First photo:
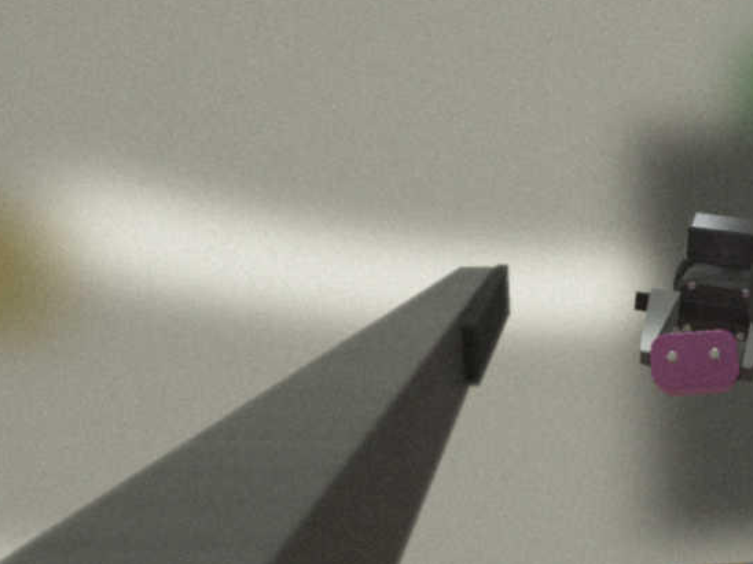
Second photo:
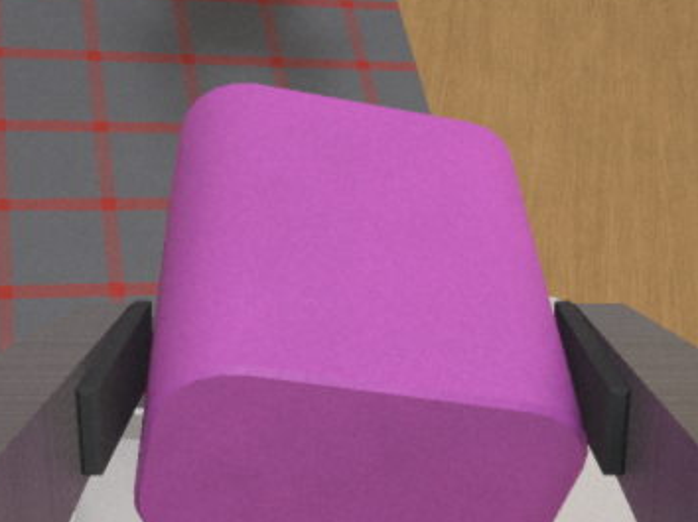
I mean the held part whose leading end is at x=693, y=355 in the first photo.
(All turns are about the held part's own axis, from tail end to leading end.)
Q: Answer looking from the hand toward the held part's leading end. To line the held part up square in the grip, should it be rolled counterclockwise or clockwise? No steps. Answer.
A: Counterclockwise

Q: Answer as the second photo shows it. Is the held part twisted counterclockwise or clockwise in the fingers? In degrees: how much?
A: Clockwise, 13°

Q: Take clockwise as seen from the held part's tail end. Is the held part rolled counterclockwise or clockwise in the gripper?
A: Clockwise
